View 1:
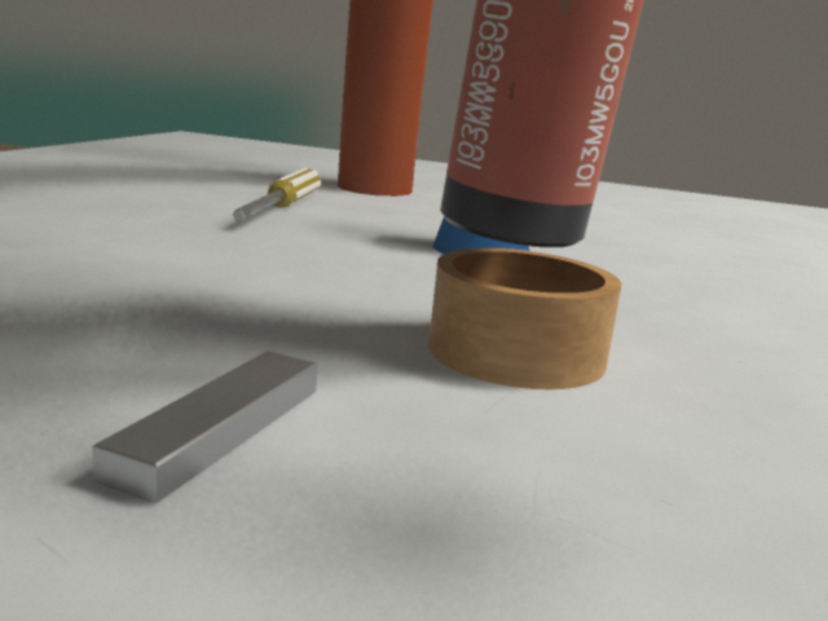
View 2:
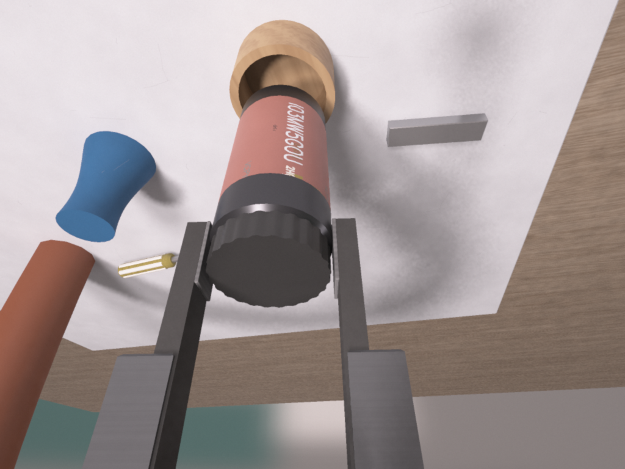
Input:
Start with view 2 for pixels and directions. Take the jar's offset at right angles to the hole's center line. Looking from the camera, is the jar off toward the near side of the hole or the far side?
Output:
Far side

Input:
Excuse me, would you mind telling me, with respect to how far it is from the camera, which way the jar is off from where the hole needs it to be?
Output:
Too far from the camera

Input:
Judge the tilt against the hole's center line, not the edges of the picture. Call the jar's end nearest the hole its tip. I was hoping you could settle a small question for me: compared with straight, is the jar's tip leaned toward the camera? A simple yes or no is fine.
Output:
No

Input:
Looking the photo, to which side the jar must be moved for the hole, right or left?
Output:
Left
